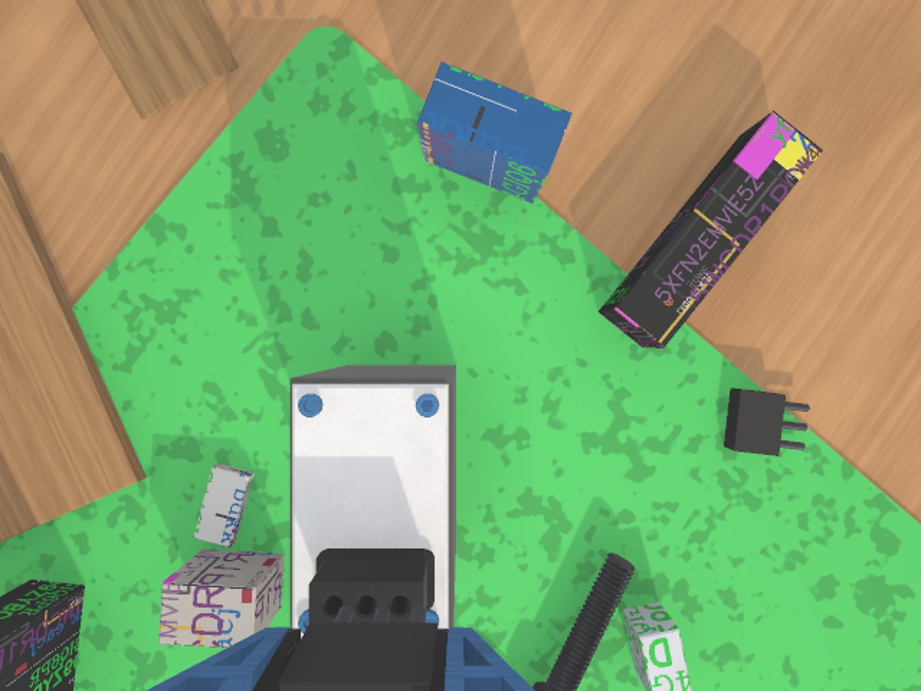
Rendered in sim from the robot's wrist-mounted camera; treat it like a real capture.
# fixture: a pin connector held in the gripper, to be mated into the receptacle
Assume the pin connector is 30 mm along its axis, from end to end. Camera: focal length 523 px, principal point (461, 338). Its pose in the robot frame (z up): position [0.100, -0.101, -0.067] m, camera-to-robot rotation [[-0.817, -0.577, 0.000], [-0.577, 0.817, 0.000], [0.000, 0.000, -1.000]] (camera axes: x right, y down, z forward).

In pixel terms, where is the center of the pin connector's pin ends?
(383, 612)
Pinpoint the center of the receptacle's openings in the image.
(366, 606)
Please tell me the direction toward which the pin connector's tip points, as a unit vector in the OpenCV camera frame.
[0.00, 0.00, 1.00]
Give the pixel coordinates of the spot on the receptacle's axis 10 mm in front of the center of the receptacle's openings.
(357, 629)
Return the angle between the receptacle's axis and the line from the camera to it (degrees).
28°
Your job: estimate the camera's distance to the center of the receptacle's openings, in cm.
14.4 cm
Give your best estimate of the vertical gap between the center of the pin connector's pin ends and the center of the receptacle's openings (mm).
12 mm
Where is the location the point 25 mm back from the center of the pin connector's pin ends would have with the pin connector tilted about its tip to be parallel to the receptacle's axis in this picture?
(361, 689)
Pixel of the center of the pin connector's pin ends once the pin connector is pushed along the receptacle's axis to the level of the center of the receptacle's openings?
(390, 587)
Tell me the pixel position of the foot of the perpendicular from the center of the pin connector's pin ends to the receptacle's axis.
(356, 633)
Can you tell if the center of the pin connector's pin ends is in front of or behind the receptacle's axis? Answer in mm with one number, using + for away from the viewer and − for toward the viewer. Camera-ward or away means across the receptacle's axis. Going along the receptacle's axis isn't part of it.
-6
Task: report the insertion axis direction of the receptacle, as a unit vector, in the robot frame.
[0.00, 0.00, -1.00]
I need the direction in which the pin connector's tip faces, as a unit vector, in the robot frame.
[0.00, 0.00, -1.00]
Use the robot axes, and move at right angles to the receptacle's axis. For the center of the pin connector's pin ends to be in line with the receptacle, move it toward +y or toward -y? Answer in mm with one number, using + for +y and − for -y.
7
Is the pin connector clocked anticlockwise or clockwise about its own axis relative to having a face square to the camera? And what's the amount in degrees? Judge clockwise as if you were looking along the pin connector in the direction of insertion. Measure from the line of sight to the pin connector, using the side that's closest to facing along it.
anticlockwise, 16°
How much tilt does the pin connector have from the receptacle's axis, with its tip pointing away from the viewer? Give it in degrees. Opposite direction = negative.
0
